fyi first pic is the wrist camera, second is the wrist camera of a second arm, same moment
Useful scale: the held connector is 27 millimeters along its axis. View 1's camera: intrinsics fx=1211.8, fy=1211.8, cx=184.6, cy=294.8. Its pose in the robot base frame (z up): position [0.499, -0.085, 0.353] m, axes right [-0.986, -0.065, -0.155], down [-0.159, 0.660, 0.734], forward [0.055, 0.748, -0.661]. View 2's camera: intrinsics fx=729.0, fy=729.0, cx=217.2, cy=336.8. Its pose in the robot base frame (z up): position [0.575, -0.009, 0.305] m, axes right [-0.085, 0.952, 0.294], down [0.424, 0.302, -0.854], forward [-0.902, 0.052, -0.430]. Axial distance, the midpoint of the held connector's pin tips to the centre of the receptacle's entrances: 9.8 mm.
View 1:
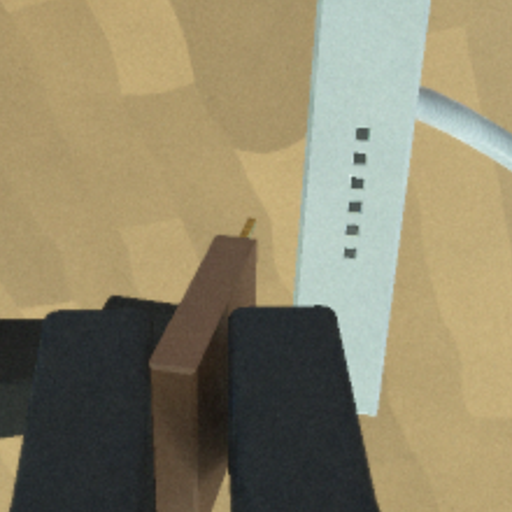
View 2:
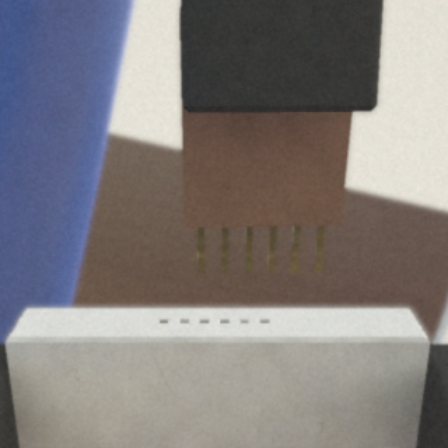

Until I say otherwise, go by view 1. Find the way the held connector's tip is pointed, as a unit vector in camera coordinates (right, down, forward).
[0.26, -0.49, 0.83]
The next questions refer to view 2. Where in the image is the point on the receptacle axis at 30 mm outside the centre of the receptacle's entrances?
[213, 69]
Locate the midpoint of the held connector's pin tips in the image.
[259, 272]
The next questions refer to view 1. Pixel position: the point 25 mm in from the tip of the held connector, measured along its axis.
[180, 445]
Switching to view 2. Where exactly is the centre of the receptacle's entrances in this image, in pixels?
[214, 320]
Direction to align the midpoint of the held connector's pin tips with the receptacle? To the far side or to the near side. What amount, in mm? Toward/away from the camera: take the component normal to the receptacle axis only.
Far side, 8.9 mm
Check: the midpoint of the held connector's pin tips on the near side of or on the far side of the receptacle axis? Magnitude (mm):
Near side, 8.9 mm
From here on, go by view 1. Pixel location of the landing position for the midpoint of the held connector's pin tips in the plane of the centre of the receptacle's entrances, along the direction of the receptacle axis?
[259, 234]
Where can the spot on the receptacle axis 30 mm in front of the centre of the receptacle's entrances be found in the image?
[353, 370]
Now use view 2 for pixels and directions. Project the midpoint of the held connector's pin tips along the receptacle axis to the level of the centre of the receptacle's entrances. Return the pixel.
[257, 352]
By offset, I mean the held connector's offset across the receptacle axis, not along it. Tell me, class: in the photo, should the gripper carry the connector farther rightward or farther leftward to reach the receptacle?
It should carry it farther leftward.
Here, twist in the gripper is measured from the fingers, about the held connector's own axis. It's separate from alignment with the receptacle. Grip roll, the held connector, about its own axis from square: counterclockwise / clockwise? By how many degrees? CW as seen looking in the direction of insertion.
0°
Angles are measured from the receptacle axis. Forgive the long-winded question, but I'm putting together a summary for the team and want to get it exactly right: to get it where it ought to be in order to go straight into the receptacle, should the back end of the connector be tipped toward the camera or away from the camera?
Away
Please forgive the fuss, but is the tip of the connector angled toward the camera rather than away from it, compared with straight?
No
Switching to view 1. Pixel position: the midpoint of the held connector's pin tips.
[251, 283]
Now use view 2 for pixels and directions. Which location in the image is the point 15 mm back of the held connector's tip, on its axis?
[264, 136]
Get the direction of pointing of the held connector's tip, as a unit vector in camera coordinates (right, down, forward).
[0.00, 0.84, 0.54]
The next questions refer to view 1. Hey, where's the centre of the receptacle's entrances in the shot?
[355, 195]
